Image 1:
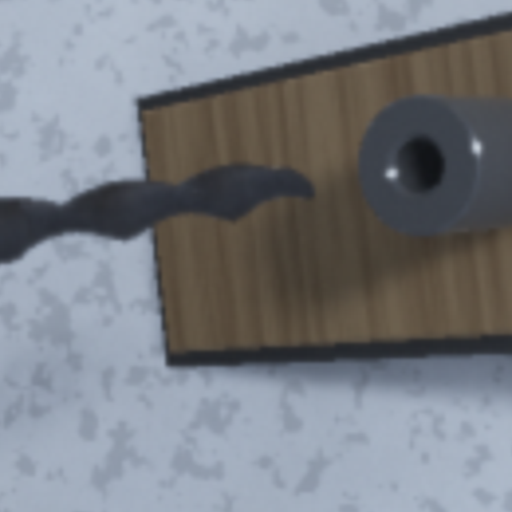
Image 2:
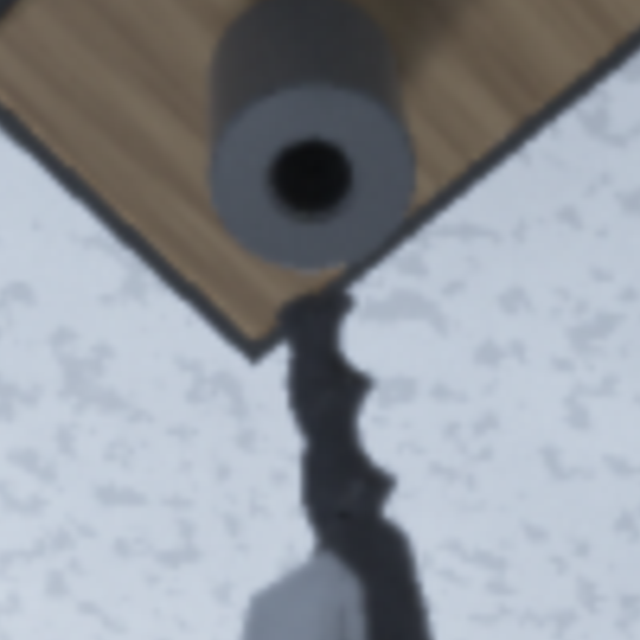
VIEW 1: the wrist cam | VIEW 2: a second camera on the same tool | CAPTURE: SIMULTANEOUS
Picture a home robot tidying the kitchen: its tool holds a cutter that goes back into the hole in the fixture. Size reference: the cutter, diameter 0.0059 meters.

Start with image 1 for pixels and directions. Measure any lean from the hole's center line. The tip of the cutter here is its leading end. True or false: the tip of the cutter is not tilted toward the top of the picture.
False

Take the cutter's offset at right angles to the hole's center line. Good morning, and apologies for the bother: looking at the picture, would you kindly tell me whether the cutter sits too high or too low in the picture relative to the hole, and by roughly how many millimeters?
Too low, by 1.3 mm

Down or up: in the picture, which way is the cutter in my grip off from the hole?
down

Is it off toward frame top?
No

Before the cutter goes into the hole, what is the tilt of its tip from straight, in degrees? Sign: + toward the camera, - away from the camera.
+5°

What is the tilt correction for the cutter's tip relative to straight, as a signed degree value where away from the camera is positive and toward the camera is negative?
+5°
